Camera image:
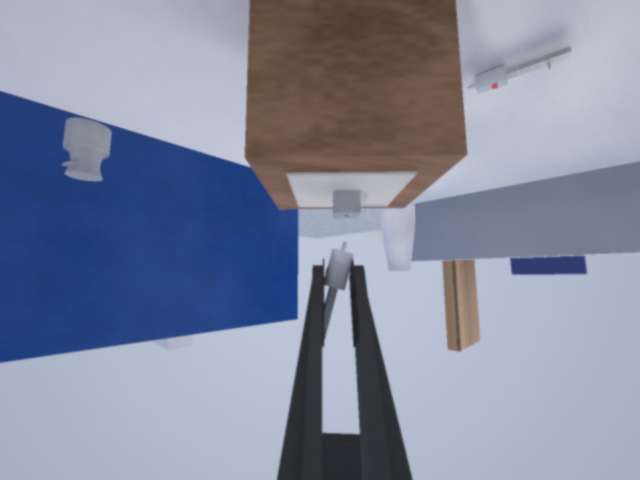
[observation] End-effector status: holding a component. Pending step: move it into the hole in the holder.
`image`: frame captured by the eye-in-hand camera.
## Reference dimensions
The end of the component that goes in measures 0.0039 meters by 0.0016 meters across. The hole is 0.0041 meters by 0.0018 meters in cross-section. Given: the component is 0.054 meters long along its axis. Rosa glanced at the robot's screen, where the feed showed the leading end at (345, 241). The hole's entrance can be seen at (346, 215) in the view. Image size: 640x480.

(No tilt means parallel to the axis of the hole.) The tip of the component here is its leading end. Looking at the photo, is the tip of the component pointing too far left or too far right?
It's pointing too far right.
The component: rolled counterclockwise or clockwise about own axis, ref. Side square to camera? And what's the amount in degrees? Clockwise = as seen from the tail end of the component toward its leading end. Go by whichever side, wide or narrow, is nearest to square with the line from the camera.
Unclear from this view: probably between 34° clockwise and 25° counterclockwise. I'd look again from closer, or from another side.
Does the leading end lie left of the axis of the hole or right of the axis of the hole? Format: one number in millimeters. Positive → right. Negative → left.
-1
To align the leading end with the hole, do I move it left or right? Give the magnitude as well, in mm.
right, 1 mm
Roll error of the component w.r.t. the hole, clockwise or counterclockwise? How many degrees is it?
Hard to tell from this view: probably between 54° clockwise and 5° counterclockwise. I'd look again from closer, or from another side.
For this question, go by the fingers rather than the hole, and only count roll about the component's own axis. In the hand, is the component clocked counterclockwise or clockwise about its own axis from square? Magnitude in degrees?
Hard to tell from this view: somewhere between 37° clockwise and 22° counterclockwise. I'd look again from closer, or from another side.
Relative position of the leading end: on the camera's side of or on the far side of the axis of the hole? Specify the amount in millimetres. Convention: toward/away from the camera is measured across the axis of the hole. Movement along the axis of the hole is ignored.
Unclear from this view: somewhere between 0 mm and 11 mm to the far side. I'd look again from closer, or from another side.
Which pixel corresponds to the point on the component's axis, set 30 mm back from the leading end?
(329, 301)
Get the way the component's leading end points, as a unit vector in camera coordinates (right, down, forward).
[0.26, -0.96, 0.11]
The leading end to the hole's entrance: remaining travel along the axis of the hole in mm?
12 mm
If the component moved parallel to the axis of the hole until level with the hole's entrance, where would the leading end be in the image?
(345, 217)
